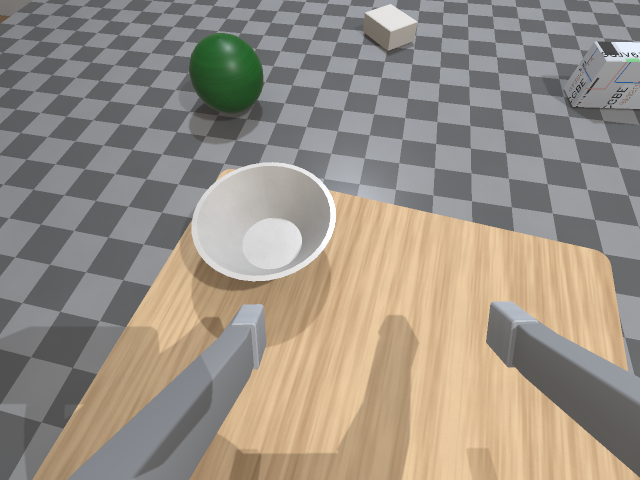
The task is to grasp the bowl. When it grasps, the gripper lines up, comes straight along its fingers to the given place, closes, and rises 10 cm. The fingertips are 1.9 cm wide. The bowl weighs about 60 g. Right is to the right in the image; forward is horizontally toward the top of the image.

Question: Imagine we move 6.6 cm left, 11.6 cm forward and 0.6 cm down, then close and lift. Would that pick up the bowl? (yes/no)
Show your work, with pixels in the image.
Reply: Open fingertips: [184, 155] and [336, 152]
Their height above the table: 5.6 cm
Way in: clear.
Between the pads: nothing. They close 1.5 cm to the side of it.
Answer: no

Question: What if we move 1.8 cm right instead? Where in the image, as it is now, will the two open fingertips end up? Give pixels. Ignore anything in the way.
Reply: [304, 324] and [527, 322]

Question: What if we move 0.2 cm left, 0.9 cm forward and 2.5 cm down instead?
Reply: [271, 321] and [460, 319]

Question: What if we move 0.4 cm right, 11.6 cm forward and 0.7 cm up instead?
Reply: [286, 138] and [449, 134]

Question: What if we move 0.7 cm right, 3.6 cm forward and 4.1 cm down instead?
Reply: [292, 287] and [456, 284]

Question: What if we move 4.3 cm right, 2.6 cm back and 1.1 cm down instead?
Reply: [359, 389] and [589, 387]

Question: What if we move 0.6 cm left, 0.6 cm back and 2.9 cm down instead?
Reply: [261, 352] and [455, 351]

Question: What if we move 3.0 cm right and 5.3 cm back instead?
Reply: [333, 464] and [608, 463]
